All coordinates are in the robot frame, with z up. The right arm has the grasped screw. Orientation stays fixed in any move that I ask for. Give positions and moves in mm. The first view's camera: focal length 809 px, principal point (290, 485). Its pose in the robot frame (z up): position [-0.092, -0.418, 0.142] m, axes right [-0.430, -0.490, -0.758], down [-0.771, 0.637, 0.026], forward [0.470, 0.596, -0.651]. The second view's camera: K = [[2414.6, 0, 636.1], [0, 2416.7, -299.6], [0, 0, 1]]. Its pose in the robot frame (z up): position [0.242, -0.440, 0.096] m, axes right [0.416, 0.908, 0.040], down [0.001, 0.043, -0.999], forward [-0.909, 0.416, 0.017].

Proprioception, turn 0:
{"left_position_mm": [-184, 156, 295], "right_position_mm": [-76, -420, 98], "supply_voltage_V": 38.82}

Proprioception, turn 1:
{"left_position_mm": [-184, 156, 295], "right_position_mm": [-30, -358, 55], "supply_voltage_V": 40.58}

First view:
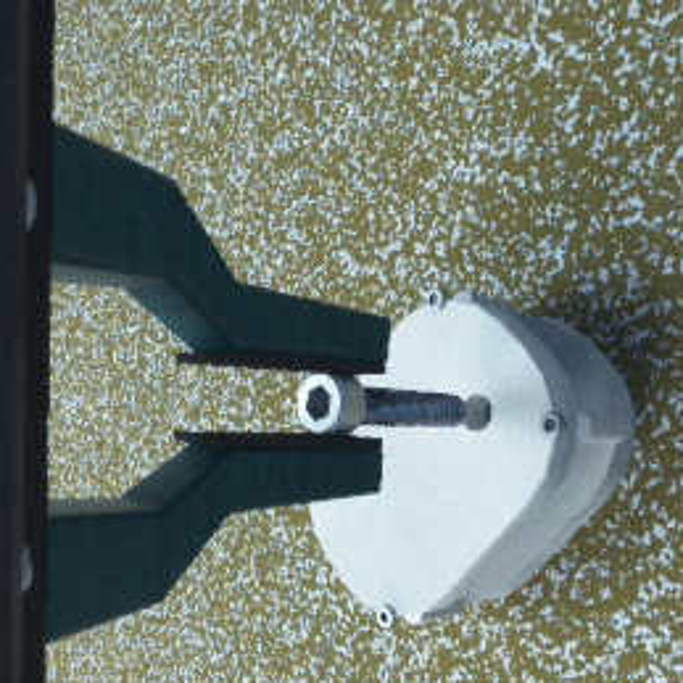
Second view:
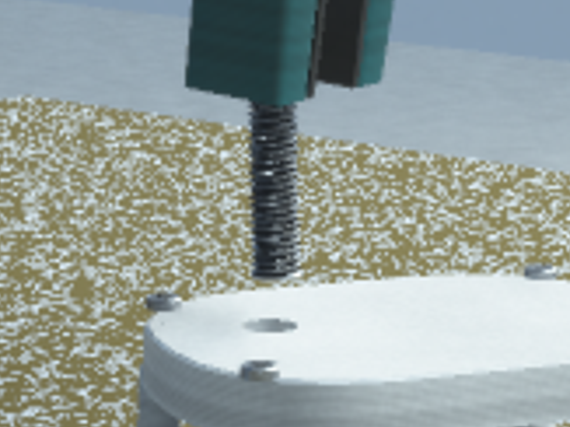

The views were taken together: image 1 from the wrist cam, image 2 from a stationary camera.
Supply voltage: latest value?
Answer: 40.58 V
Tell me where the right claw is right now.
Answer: [-30, -358, 55]
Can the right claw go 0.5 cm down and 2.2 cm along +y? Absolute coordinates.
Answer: [-30, -336, 50]
